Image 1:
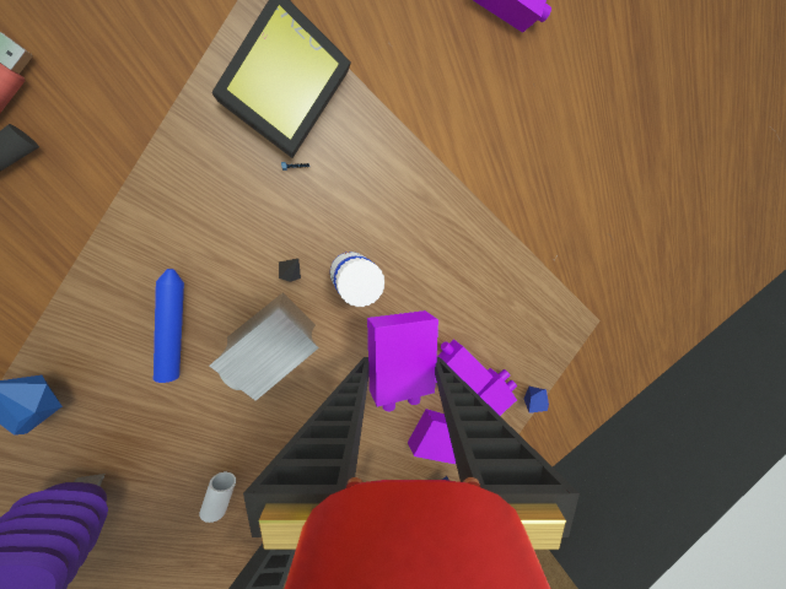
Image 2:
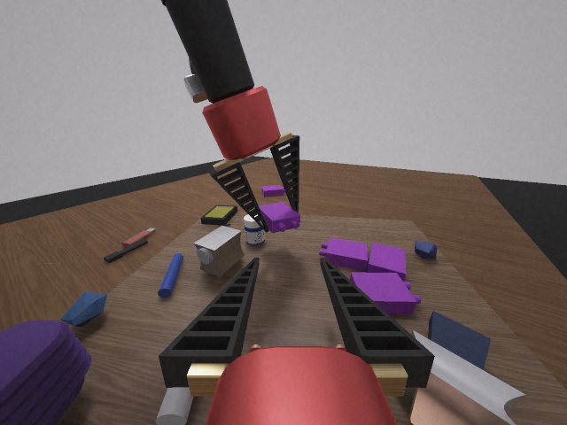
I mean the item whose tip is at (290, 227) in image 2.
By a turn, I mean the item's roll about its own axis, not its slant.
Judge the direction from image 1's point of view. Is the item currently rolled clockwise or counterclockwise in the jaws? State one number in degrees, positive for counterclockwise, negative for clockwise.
20
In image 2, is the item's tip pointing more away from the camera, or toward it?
Toward
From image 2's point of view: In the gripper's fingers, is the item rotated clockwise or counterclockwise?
Clockwise
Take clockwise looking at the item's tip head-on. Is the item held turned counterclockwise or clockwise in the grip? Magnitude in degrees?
Clockwise, 20°
